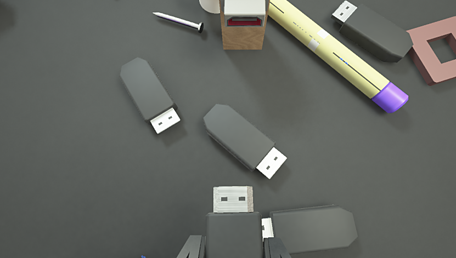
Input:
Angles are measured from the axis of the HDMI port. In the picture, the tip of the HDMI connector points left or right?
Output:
left

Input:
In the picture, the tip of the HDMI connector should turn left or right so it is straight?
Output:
right

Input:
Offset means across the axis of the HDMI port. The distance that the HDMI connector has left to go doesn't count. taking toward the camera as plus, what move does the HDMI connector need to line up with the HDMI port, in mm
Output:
-2.6 mm

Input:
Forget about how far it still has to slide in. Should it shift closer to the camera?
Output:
No

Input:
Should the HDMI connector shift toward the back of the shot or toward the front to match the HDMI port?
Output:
Toward the back

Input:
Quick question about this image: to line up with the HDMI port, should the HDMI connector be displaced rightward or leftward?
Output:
It should be displaced rightward.

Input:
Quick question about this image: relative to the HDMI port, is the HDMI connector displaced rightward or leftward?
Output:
It's displaced leftward.
